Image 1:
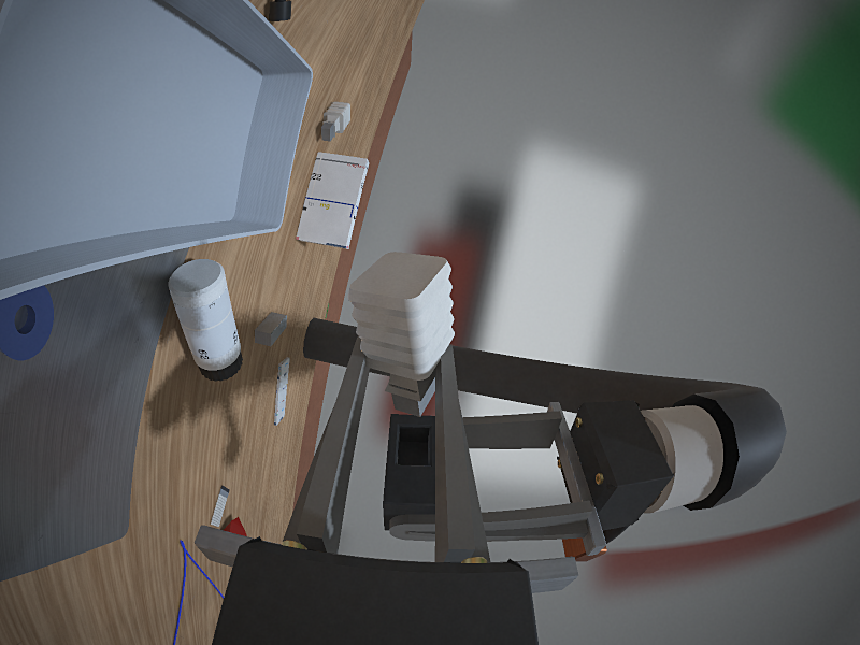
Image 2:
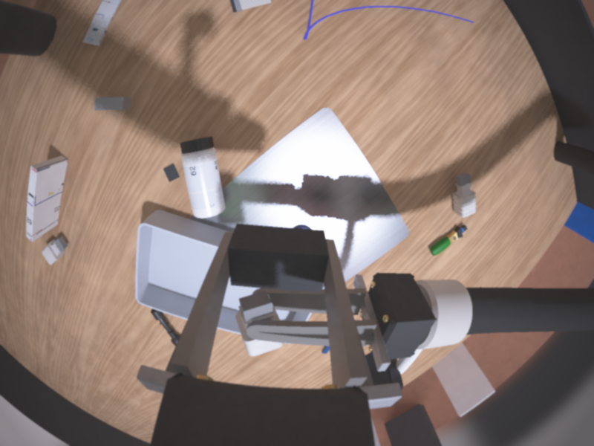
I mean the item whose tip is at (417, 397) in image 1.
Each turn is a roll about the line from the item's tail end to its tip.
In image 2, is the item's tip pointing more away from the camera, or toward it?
toward
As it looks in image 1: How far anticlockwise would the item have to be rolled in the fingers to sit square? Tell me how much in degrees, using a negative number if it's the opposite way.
23
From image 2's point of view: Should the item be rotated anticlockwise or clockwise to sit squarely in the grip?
clockwise
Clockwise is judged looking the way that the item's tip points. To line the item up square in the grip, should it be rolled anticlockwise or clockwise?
anticlockwise
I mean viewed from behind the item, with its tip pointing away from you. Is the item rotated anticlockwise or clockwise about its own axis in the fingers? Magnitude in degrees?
clockwise, 23°
